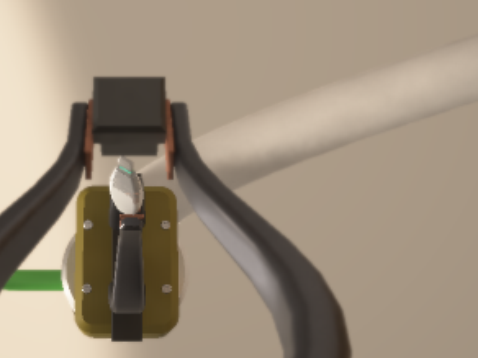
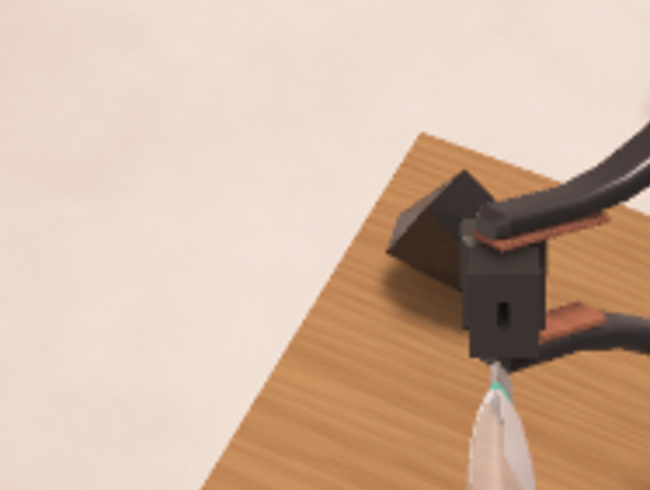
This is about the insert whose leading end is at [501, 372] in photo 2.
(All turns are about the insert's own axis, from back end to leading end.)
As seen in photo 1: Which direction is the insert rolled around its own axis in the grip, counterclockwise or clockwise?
Clockwise
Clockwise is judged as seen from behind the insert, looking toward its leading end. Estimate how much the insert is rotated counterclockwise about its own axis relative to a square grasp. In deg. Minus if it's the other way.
32
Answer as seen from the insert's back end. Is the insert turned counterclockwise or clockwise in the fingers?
Counterclockwise
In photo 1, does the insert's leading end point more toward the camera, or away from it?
Toward
